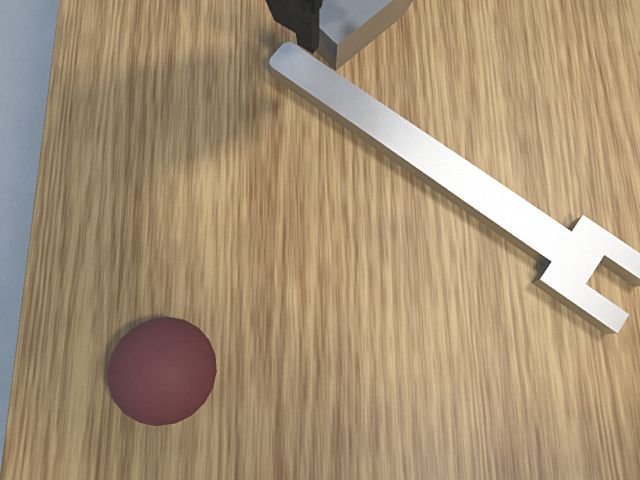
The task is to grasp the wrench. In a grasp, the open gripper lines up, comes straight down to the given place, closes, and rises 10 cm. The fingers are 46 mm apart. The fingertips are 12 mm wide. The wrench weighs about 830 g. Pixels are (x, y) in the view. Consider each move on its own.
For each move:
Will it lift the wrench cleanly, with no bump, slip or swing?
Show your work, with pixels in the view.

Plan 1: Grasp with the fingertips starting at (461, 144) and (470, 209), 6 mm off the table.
Way in: a finger hits the wrench at (482, 205).
Answer: No.

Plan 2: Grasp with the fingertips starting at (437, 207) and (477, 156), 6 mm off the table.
Way in: clear.
The fingers overlap it by 8 mm from their tips.
Width at the pads: 23 mm
Once gripped, the pads press on it head-on.
Weight: about 830 g
Center of mass: (460, 182), 2 mm horizontally from the middle of where it's gripped
The pads can hold that.
Answer: Yes.

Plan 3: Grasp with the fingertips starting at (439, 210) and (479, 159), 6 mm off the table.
Way in: clear.
The fingers overlap it by 8 mm from their tips.
Width at the pads: 23 mm
Once gripped, the pads press on it head-on.
Weight: about 830 g
Center of mass: (460, 182), 1 mm horizontally from the middle of where it's gripped
The pads can hold that.
Answer: Yes.
